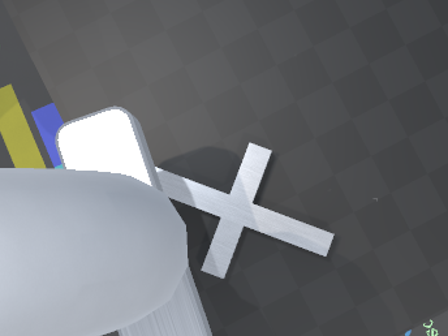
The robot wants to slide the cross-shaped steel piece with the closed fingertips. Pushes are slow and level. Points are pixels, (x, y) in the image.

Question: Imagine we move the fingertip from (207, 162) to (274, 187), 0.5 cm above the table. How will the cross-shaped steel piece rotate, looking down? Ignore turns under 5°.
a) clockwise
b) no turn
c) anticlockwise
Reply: a

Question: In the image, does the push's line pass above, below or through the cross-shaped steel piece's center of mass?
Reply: Above it

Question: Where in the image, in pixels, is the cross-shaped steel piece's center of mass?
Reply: (236, 210)
